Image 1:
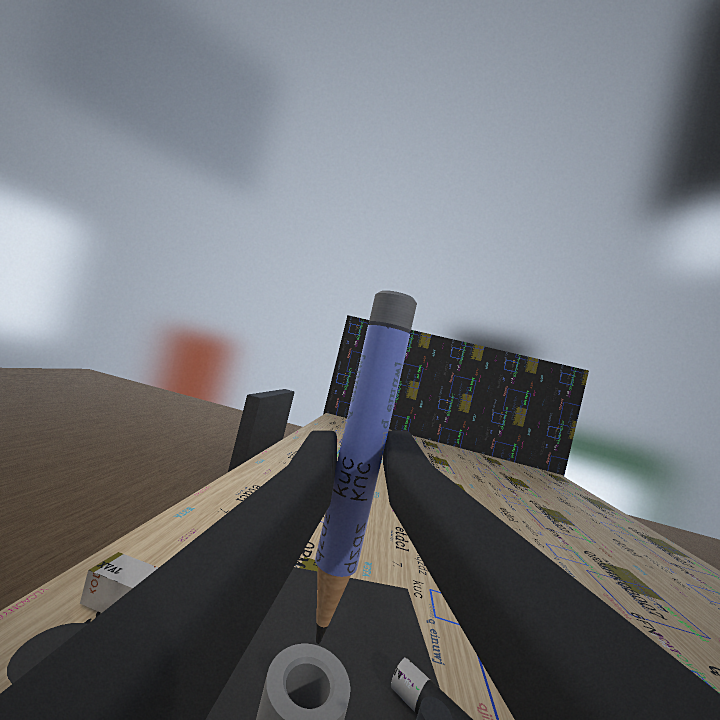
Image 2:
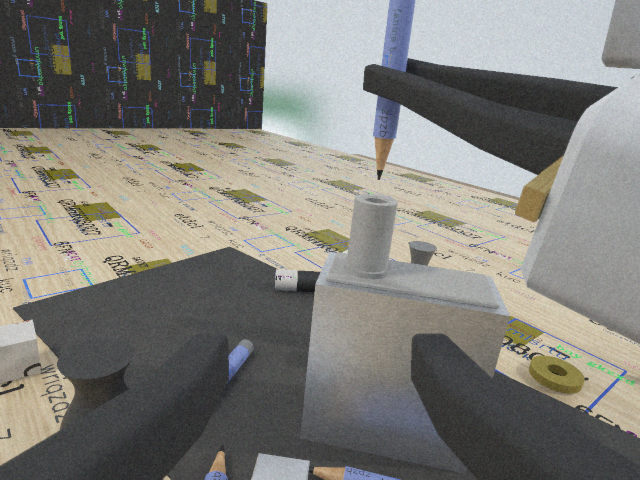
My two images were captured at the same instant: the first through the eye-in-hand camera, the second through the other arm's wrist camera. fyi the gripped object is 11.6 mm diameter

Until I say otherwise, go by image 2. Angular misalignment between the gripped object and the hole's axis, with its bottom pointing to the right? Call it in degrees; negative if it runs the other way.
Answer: 1
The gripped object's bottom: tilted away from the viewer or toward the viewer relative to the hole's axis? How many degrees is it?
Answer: 1° away
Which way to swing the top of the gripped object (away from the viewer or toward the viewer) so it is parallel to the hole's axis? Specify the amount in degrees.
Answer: 1° away
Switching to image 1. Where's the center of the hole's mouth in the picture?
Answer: (309, 680)
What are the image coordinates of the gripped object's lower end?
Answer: (318, 641)
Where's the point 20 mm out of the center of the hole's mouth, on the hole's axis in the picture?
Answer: (327, 607)
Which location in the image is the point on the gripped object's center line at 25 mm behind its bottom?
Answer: (339, 549)
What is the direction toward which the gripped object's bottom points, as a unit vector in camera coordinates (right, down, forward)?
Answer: [-0.22, 0.97, -0.01]
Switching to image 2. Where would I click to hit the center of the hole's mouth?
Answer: (376, 199)
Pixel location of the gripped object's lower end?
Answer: (378, 179)
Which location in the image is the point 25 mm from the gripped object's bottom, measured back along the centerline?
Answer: (385, 130)
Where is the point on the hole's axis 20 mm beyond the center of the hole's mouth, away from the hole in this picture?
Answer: (381, 161)
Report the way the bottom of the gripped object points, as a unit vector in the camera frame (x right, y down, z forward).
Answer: [-0.08, 0.93, 0.36]
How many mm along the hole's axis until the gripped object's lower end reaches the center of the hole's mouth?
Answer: 10.5 mm
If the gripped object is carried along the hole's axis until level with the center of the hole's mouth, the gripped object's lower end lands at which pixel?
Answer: (375, 199)
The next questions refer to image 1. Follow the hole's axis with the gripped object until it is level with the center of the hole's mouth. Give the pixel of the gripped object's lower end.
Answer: (308, 680)
